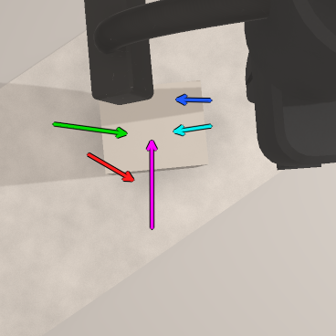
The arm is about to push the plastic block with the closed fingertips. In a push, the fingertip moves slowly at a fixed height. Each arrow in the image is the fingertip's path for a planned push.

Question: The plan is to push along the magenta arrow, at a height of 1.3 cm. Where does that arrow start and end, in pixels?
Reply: From (152, 227) to (151, 141)

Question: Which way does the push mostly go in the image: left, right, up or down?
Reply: up

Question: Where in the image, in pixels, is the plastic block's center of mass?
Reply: (152, 132)

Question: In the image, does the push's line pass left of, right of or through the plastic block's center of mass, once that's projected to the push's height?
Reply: Through it

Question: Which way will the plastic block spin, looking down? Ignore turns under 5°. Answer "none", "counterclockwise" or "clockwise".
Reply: none
